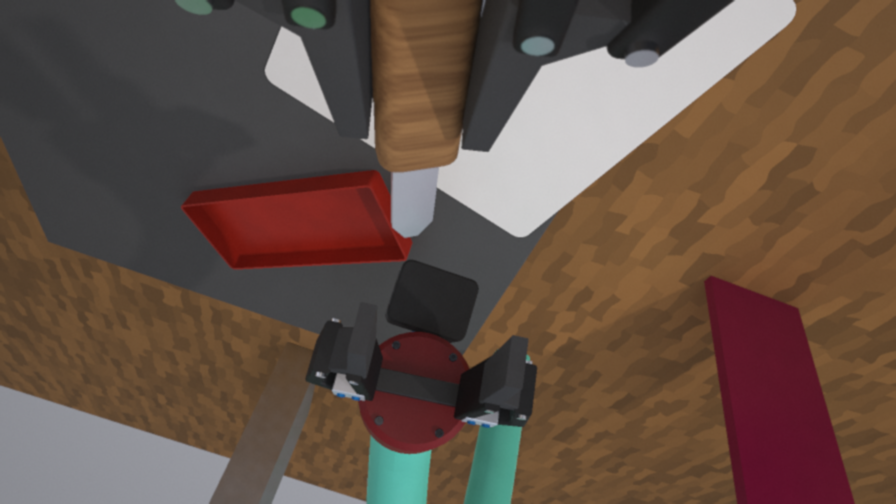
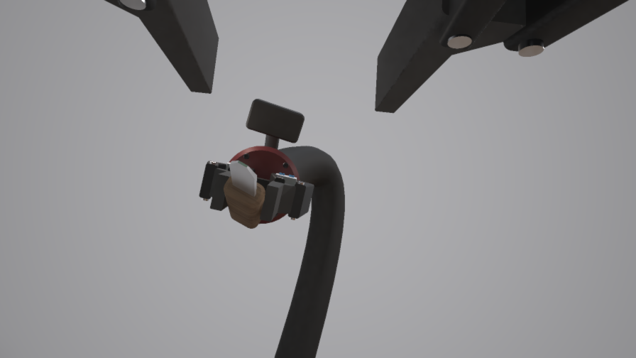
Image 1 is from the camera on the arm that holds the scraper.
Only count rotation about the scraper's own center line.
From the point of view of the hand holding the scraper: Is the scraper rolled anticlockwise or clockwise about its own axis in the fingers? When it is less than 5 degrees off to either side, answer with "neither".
Anticlockwise

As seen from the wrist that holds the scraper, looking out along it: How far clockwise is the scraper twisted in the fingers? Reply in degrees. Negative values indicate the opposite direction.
-17

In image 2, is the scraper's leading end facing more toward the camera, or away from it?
Toward
